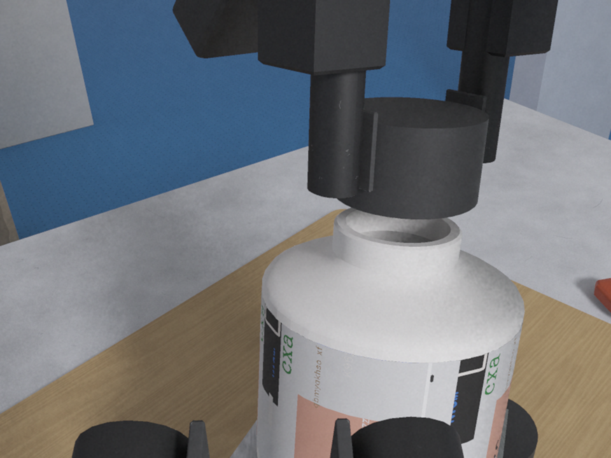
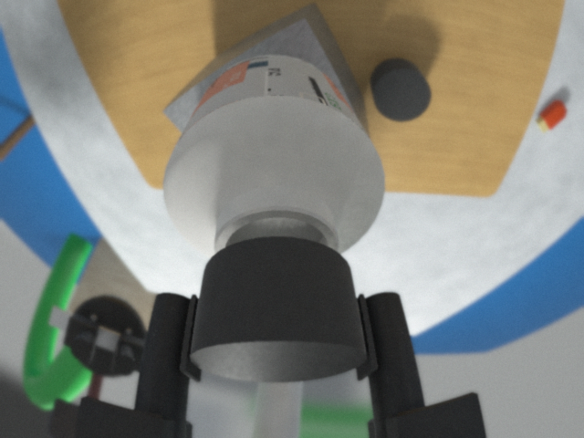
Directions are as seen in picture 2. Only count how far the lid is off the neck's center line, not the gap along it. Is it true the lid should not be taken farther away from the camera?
Yes

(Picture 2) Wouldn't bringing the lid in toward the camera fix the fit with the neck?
Yes

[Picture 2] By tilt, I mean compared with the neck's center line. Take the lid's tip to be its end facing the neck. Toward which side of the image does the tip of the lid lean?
Right

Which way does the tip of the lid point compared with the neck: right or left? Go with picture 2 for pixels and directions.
Right
